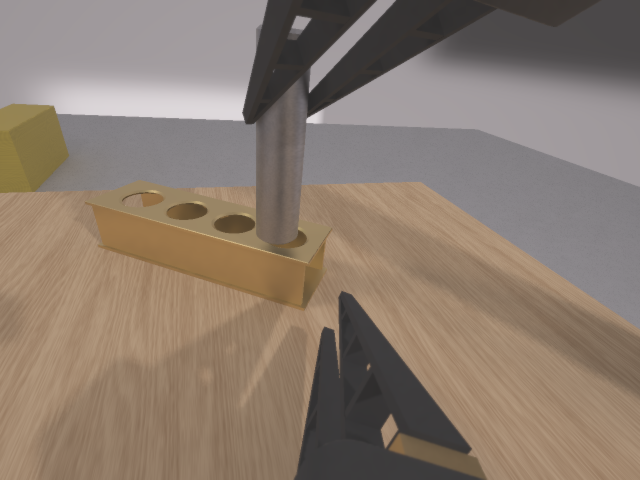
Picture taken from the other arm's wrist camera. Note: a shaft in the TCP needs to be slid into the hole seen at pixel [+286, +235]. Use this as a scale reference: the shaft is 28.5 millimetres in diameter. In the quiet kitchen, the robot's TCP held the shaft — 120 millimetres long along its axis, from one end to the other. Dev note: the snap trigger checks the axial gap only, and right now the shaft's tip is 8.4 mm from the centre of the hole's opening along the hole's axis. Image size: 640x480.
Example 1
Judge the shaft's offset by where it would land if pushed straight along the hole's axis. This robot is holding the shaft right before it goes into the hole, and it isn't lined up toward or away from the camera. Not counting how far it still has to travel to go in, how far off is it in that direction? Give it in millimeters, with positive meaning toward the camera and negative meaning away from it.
+14.2 mm

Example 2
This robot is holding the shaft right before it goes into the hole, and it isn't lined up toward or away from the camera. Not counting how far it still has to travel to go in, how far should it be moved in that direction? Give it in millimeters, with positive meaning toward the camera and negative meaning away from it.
-14.2 mm

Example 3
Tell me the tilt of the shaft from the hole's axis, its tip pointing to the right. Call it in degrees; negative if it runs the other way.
0

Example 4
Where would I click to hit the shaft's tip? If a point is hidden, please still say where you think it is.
[276, 235]

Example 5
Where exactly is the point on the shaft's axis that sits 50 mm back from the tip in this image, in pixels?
[279, 164]

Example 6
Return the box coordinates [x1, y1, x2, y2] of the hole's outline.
[265, 225, 306, 246]

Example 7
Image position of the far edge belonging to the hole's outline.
[286, 225]

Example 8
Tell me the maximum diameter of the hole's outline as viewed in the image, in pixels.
42 px

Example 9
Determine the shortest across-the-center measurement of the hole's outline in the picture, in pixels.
21 px

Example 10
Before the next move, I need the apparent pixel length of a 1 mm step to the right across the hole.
1.4

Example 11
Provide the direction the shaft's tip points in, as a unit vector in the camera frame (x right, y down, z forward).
[-0.11, 0.84, 0.52]

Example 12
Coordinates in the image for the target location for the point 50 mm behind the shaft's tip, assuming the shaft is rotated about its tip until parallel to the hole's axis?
[279, 164]

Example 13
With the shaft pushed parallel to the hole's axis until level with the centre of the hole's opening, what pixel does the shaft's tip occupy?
[276, 245]
